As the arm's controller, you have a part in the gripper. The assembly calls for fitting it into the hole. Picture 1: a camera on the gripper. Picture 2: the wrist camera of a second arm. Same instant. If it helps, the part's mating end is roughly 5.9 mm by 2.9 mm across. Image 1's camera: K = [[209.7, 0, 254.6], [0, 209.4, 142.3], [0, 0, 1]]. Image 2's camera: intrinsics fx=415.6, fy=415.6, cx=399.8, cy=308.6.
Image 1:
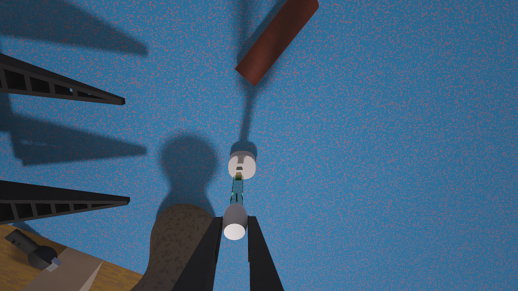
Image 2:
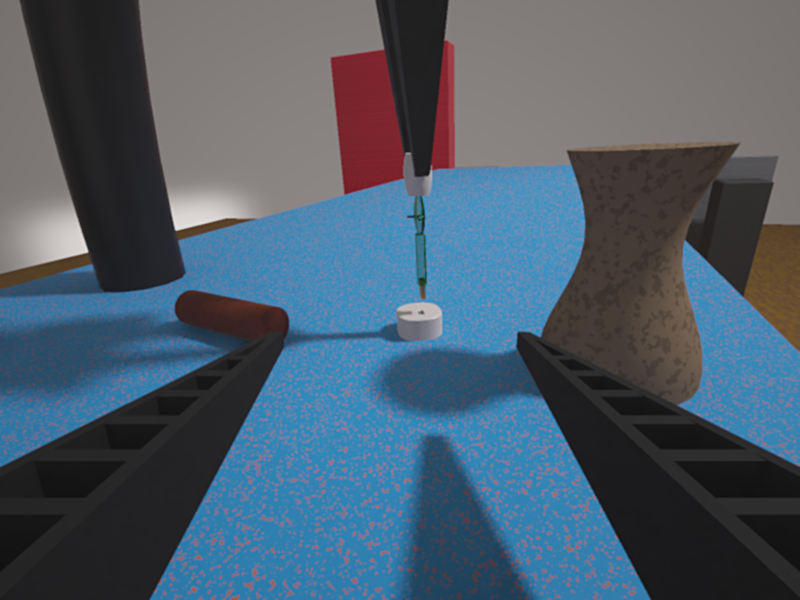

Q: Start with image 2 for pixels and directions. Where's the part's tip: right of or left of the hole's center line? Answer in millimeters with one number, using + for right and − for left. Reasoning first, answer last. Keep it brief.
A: Tip at (422, 298), hole at (420, 312)
Gap along the axis ≈ 8.9 mm
Pushed straight in, it lands at (423, 312)
Its miss has a component of 2.3 px right
Scale that way ≈ 1.73 px/mm
Offset = 2.3 / 1.73 = 1.3 mm
Final answer: 1.3

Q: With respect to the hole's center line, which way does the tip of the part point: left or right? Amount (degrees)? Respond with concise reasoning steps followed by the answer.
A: Tip at (422, 298)
50 mm back along its center line: (419, 209)
If it were straight, that would be at (419, 209)
The difference has a component of 0.1 px left
At about 1.9 px/mm, that's 0.1 / 1.9 = 0.1 mm
Its tail end leans asin(0.1 / 50) = 0° that way
Final answer: 0°

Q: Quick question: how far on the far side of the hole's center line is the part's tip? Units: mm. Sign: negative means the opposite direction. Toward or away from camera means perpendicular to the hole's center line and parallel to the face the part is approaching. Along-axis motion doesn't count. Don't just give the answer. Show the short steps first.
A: Image 2: tip at (422, 298), hole at (420, 312)
Image 1: tip at (238, 173), hole at (239, 168)
Let g be the gap along the axis, d the offset away from image 2's camera, and s the offset to the right in image 2
s ≈ 1.3 mm
In image 2 it looks 8.1 mm out along the axis: 0.92 g + 0.38 d = 8.1
In image 1 it looks -0.3 mm across the axis (right is positive): 1.0 d - 0.1 s = -0.3
Solving: g = 8.9 mm, d = -0.2 mm
Final answer: -0.2
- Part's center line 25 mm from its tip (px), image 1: (237, 186)
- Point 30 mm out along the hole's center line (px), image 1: (238, 183)
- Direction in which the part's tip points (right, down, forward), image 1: [-0.04, -0.29, 0.95]
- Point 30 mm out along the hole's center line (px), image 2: (418, 262)
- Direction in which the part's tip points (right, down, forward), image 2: [0.06, 0.93, 0.37]
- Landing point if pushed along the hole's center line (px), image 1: (239, 169)
